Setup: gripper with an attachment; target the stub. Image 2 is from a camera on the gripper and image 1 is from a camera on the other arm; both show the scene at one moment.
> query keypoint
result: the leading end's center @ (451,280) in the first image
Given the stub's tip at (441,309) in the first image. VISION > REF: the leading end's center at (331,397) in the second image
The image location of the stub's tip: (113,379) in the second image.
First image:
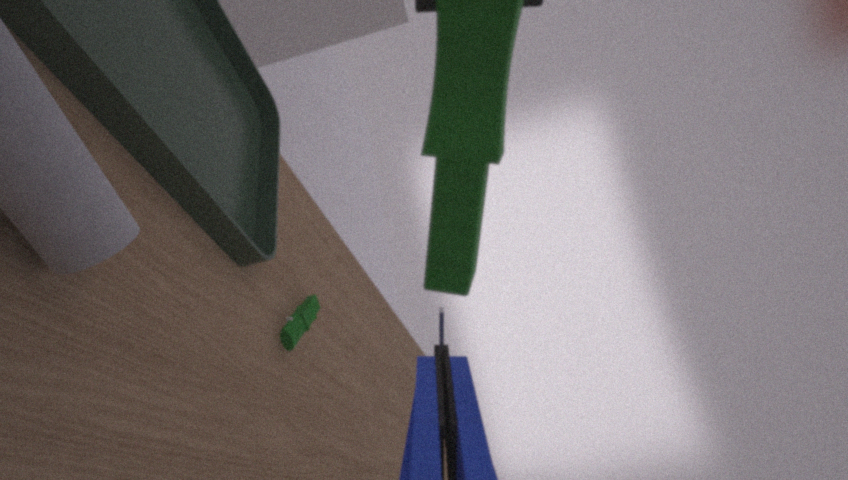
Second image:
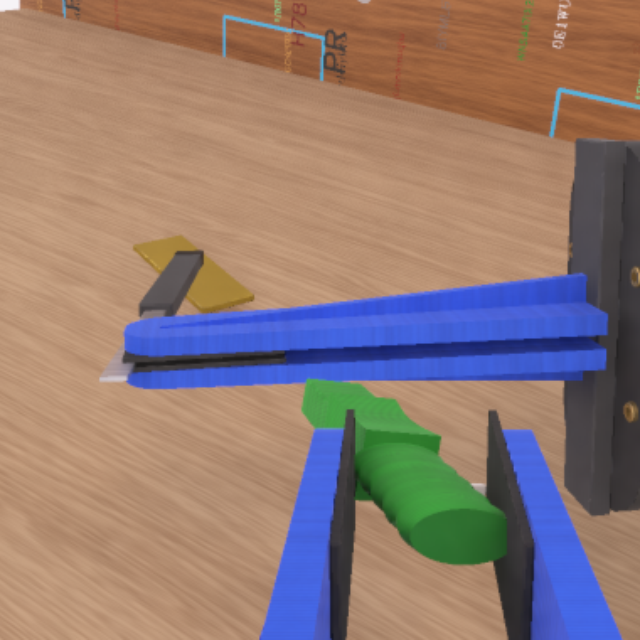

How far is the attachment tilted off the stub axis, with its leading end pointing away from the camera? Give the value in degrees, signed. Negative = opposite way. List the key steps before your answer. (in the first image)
If it were straight, the attachment would be seen about 79° from end-on
It's seen about 68° from end-on
Its tail end leans 79 - 68 = 11° towards the camera, so its leading end points away from the camera
Answer: 11
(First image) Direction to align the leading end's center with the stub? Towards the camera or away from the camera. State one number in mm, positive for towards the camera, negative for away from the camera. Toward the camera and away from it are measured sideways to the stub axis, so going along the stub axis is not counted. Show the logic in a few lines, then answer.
The first image: leading end at (451,280), stub at (441,309)
The second image: leading end at (331,397), stub at (113,379)
Let g be the gap along the axis, d the offset away from the first image's camera, and s the offset to the right in the first image
s ≈ 1.9 mm
In the first image it looks 4.7 mm out along the axis: 0.97 g + 0.25 d = 4.7
In the second image it looks 38.6 mm across the axis (right is positive): -0.86 d - 0.51 s = 38.6
Solving: g = 16.7 mm, d = -46.0 mm
Answer: -46.0
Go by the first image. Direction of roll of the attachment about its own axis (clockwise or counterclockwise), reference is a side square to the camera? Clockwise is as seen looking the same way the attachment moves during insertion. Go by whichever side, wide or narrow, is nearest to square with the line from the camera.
clockwise
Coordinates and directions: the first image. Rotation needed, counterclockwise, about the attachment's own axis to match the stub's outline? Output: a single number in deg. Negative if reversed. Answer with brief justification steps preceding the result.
Across its leading end, its midline runs from (429,276) to (472,283)
Matched to the stub, that would run from (429,278) to (472,281)
So it's rolled about 11° clockwise
Answer: 11
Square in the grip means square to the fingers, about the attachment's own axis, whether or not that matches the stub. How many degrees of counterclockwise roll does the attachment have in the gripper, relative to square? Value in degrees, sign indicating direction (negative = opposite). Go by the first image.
-10
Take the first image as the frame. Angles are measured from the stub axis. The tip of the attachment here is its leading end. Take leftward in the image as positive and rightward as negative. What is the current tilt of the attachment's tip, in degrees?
5°
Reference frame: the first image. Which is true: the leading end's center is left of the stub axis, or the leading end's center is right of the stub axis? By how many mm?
right, 1.9 mm
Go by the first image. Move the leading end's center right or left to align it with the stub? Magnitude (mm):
left, 1.9 mm
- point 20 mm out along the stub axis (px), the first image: (441,231)
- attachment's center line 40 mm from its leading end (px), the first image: (480,10)
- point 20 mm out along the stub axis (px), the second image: (92,412)
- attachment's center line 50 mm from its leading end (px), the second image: (412,482)
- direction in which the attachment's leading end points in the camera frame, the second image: [-0.31, -0.07, 0.95]
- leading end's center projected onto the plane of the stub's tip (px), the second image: (328,371)
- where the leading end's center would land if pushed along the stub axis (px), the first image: (450,380)
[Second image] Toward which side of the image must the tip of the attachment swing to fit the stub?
Right
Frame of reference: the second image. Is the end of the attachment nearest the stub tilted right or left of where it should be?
left
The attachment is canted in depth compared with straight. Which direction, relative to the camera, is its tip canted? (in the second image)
Away from the camera
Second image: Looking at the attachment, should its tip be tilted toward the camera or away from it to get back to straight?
toward
